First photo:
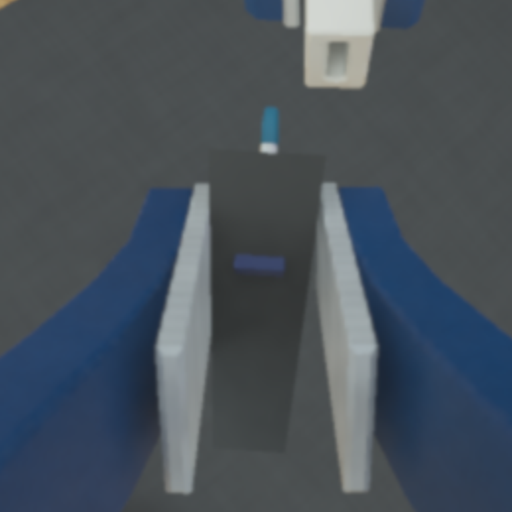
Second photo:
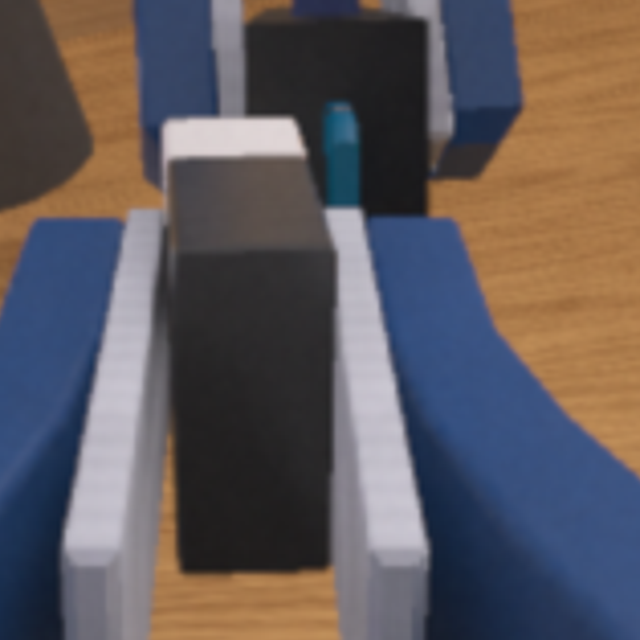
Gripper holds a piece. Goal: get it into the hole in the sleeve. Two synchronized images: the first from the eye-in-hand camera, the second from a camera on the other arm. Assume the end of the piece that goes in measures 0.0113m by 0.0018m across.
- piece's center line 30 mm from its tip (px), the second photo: (319, 107)
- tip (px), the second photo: (346, 213)
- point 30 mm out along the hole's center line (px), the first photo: (337, 308)
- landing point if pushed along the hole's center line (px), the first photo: (272, 61)
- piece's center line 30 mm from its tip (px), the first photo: (255, 373)
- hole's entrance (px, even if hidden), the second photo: (229, 257)
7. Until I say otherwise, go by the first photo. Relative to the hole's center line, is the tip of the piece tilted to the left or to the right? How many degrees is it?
right, 2°
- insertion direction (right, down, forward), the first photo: [0.02, -0.95, 0.31]
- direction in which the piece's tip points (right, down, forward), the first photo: [0.06, -0.95, 0.30]
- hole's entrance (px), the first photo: (337, 62)
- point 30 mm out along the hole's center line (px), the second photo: (208, 130)
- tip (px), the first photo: (271, 120)
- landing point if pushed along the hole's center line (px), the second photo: (360, 250)
